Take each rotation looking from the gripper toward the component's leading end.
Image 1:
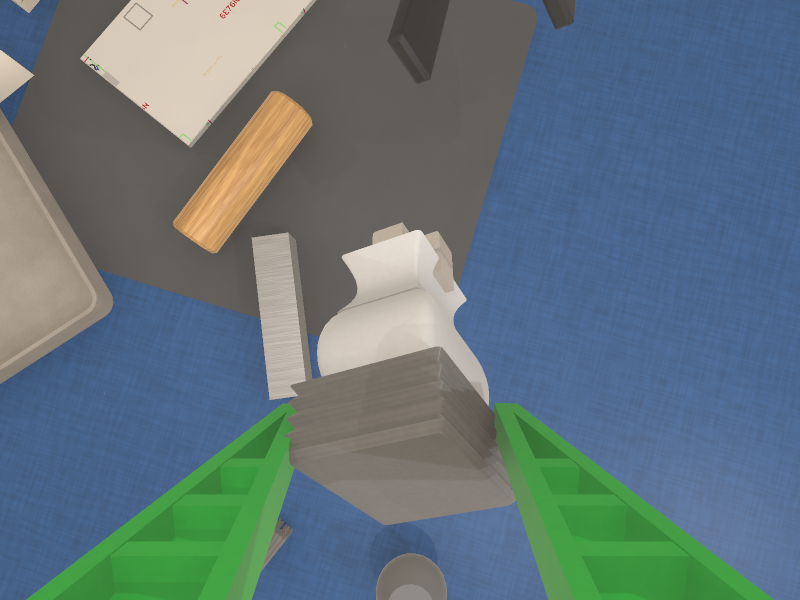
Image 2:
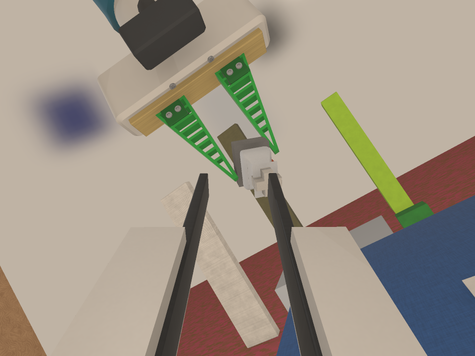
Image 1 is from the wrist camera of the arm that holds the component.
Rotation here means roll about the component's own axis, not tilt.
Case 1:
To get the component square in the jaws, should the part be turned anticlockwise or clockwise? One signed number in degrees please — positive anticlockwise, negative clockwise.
-26.0
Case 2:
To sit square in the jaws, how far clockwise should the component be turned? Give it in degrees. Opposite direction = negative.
+26.0
